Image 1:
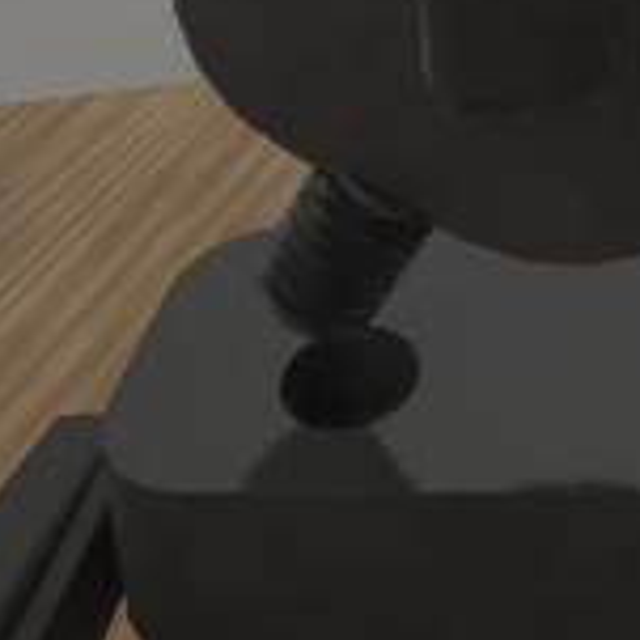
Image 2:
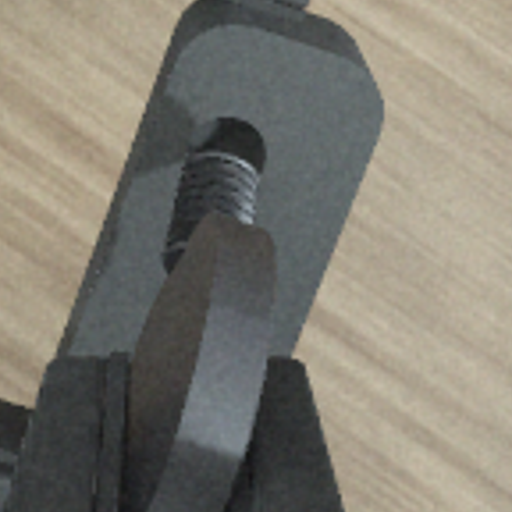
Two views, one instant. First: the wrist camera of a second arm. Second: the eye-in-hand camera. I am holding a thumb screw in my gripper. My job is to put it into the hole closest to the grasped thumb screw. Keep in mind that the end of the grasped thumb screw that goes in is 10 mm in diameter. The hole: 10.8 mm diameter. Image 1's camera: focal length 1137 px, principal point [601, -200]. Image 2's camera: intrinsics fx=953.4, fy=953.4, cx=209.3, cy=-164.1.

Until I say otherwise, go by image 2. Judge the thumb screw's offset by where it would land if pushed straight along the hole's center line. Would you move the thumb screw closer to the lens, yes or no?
No
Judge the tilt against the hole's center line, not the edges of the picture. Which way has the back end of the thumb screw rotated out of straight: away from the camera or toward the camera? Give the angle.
Away from the camera, 28°
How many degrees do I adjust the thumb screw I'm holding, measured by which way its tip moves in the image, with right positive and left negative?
-14°
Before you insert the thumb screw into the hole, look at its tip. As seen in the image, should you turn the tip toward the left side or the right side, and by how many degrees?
The left side, 14 degrees
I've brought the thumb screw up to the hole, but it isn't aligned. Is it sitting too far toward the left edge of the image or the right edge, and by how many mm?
The left edge, 0.7 mm
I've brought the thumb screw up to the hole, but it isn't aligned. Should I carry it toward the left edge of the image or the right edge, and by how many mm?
The right edge, 0.7 mm
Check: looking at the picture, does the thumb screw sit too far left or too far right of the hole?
Too far left
